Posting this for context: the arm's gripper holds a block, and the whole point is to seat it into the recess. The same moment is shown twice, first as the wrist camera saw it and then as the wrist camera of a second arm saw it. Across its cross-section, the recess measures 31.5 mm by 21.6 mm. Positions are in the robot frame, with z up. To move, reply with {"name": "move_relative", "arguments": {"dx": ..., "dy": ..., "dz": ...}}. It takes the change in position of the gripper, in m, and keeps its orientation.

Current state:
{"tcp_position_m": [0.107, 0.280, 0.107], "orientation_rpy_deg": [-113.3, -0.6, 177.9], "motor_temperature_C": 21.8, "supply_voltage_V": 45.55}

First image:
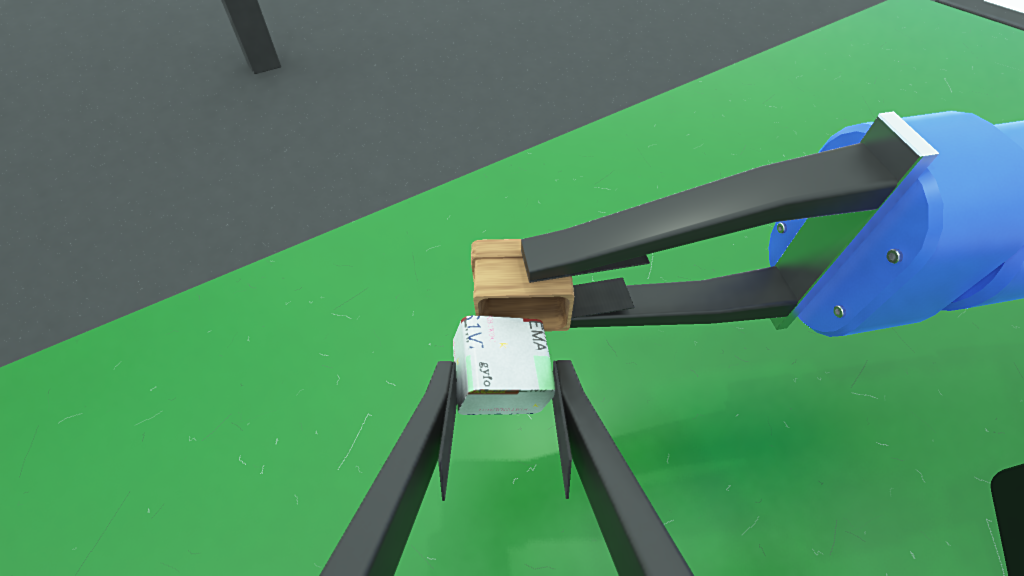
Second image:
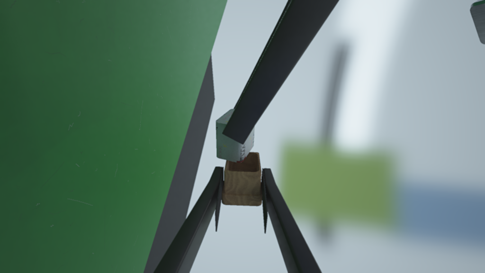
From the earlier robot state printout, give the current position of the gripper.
[0.107, 0.280, 0.107]

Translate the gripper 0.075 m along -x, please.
{"name": "move_relative", "arguments": {"dx": -0.075, "dy": 0.000, "dz": 0.000}}
